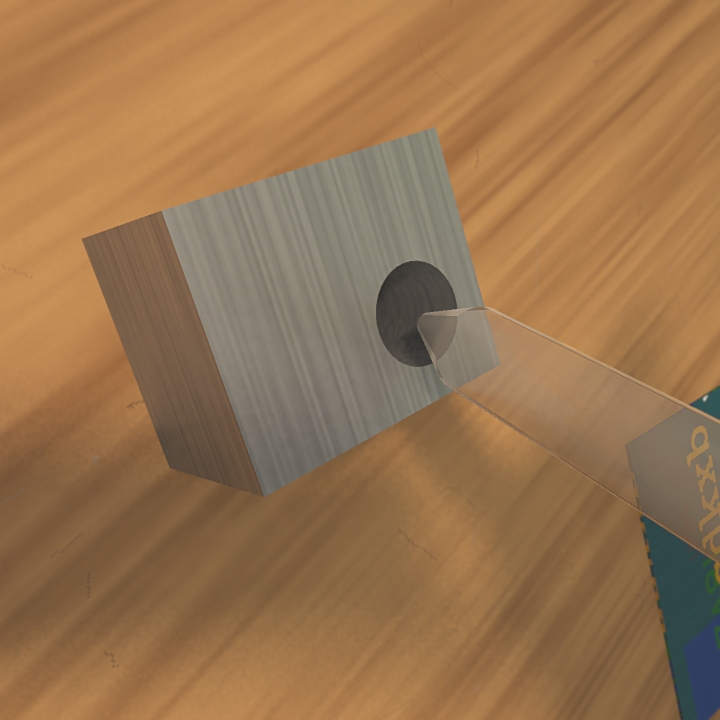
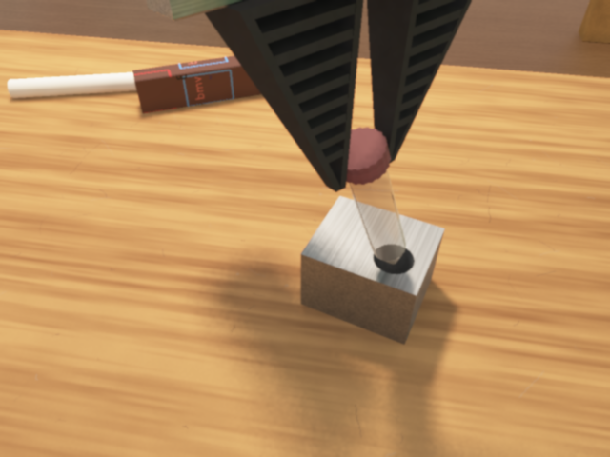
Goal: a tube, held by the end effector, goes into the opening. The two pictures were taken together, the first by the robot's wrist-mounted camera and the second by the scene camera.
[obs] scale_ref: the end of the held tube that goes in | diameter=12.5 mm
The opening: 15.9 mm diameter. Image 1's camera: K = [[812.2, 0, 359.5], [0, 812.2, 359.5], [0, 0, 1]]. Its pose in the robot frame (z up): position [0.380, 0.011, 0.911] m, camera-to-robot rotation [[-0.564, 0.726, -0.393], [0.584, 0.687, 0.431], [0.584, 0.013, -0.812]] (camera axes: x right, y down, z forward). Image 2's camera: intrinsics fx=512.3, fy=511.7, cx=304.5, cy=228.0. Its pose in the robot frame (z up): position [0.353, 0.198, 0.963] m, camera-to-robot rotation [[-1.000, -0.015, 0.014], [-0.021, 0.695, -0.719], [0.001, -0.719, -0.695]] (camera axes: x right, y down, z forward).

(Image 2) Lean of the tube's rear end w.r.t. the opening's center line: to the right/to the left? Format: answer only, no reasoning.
Left
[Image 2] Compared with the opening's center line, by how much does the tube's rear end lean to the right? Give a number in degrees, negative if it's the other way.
-13
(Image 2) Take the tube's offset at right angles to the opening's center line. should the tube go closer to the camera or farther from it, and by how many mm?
farther from the camera, 1.5 mm
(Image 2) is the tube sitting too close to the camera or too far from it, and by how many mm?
too close to the camera, 1.5 mm
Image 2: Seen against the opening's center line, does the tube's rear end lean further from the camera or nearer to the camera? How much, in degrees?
16° nearer
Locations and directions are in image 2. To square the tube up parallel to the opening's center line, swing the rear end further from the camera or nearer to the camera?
Further
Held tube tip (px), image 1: (425, 322)
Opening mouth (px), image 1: (418, 313)
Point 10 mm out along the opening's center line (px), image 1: (464, 311)
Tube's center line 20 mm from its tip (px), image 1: (514, 373)
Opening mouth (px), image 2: (393, 258)
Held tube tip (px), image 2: (393, 260)
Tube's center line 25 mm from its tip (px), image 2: (382, 225)
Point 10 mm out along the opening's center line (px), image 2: (396, 240)
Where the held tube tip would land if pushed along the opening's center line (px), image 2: (393, 261)
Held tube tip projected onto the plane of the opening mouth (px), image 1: (422, 322)
